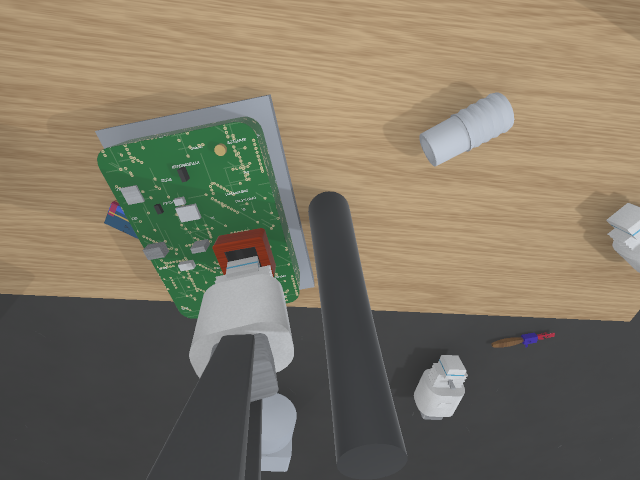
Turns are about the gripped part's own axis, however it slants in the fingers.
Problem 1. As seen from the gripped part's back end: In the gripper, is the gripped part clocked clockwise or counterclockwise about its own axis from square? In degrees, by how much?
counterclockwise, 5°
